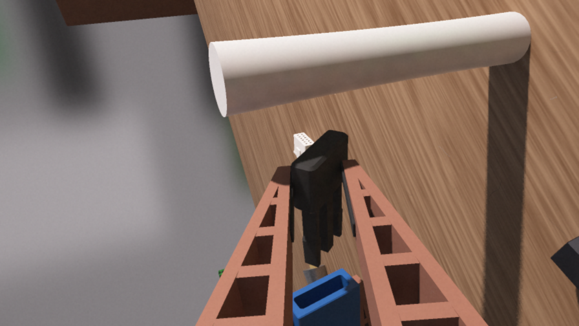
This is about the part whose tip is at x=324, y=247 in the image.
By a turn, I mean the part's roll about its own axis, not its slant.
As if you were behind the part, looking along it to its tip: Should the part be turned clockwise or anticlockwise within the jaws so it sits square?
anticlockwise
